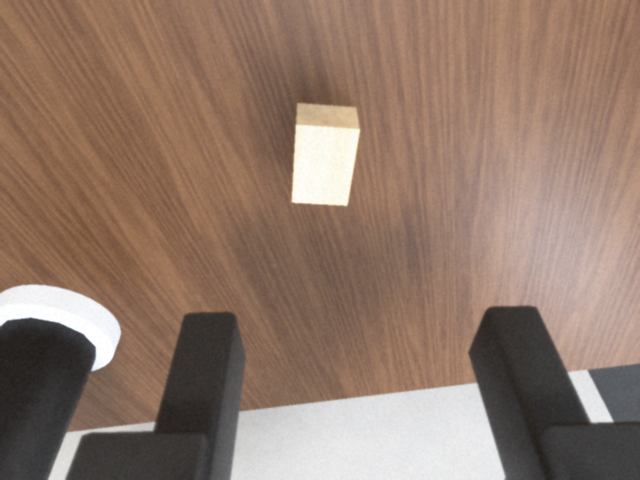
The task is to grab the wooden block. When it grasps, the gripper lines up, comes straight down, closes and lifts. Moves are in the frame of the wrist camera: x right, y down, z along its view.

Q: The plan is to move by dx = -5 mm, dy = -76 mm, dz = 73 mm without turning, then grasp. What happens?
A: The fingers miss it, and close on air.

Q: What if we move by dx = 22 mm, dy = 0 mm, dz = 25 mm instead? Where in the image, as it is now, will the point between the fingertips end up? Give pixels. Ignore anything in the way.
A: (416, 317)

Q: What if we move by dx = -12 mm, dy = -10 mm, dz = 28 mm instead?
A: (316, 287)

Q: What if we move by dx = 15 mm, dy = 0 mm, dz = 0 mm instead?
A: (410, 332)

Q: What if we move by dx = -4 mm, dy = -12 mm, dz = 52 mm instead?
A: (336, 274)
